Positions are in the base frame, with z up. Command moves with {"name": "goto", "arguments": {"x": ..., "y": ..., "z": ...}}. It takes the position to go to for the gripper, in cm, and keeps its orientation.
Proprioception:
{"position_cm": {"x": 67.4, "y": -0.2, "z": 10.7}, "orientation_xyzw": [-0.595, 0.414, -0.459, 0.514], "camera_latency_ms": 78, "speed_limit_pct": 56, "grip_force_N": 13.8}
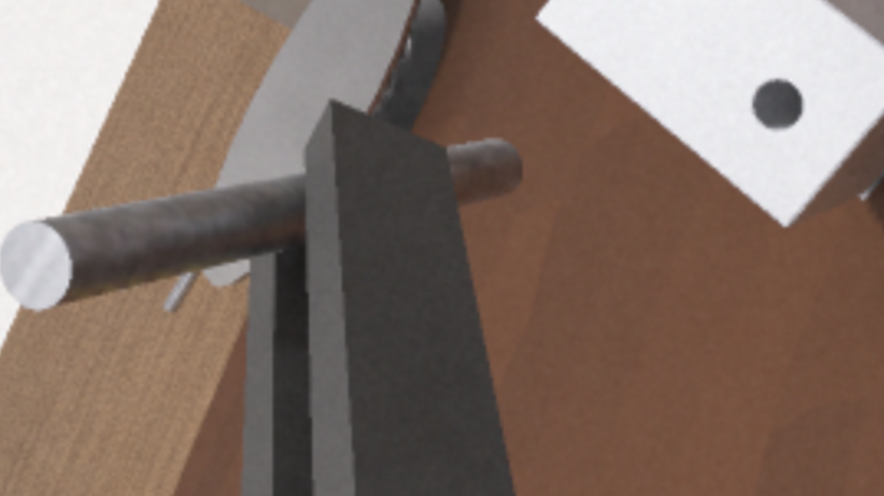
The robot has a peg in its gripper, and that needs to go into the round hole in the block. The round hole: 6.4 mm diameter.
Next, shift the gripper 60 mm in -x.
{"name": "goto", "arguments": {"x": 61.4, "y": -0.2, "z": 10.7}}
